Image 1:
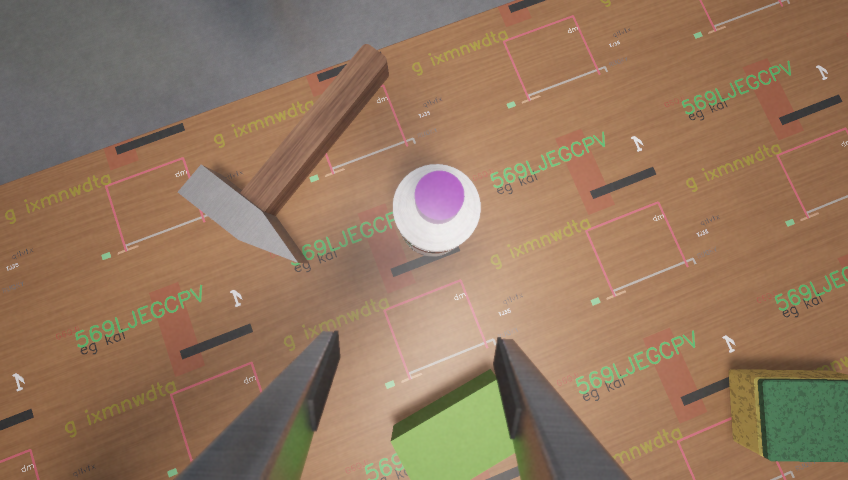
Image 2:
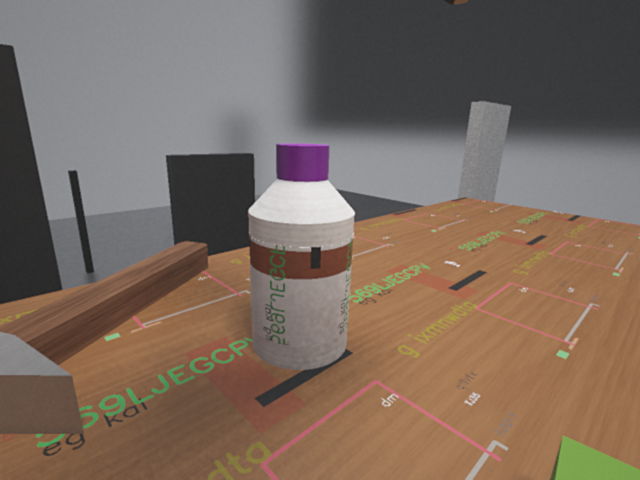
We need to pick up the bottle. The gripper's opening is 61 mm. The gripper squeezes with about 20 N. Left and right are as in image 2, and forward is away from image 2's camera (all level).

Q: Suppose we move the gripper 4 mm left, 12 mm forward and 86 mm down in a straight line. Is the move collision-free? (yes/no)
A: yes
